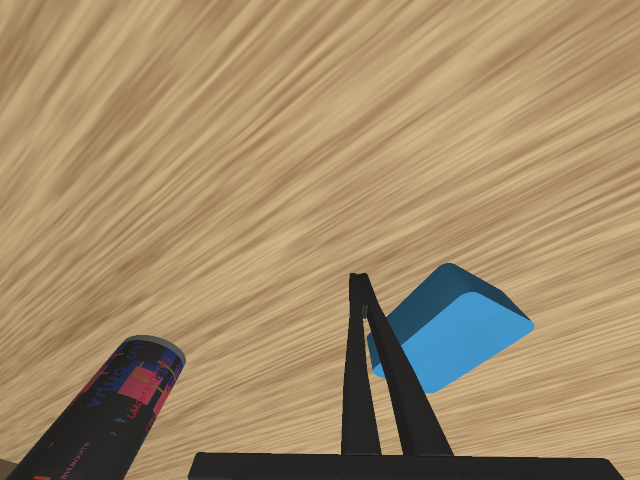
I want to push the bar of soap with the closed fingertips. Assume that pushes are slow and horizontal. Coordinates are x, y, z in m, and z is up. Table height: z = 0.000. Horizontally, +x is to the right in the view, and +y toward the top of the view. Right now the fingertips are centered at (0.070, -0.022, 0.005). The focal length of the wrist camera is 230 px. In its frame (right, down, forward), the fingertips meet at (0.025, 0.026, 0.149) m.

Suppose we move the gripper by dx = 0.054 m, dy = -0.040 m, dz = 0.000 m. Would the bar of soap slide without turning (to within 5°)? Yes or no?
Yes
